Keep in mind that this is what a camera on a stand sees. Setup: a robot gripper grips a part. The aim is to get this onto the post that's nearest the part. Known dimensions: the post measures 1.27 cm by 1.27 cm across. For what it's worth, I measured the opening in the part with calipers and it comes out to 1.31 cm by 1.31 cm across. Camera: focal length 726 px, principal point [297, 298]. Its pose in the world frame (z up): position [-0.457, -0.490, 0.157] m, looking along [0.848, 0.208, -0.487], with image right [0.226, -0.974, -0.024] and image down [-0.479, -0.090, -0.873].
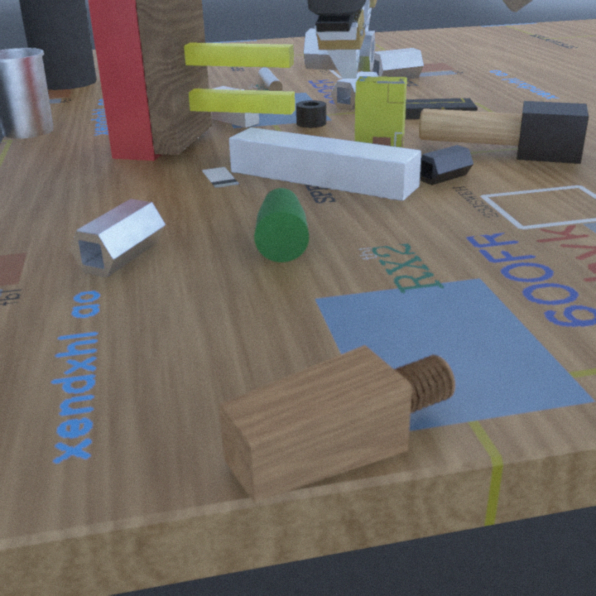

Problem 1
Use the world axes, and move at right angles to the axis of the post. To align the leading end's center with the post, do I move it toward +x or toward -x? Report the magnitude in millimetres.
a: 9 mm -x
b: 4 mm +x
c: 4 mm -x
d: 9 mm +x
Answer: c
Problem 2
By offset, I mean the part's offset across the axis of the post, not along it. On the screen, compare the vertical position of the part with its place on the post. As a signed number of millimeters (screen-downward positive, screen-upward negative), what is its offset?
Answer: -5 mm
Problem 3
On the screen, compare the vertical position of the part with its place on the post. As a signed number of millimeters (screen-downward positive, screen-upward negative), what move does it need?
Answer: +5 mm
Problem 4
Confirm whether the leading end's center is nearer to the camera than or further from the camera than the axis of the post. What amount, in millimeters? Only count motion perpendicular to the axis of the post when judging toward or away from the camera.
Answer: Can't tell exactly from this view: probably between 2 mm nearer and 10 mm further. I'd look again from closer, or from another side.
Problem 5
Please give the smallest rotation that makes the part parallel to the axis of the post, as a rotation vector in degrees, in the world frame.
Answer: [-1, 0, 0]
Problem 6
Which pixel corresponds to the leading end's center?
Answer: [307, 48]
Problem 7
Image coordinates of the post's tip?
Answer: [291, 56]
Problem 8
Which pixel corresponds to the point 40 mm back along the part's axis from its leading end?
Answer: [368, 51]
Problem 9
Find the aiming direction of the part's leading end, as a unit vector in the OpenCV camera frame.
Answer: [-0.97, -0.11, 0.20]
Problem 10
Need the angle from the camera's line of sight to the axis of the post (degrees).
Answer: 77°
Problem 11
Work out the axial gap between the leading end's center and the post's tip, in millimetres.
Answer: 10 mm
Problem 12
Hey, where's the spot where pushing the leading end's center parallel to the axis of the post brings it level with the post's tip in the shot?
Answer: [292, 48]
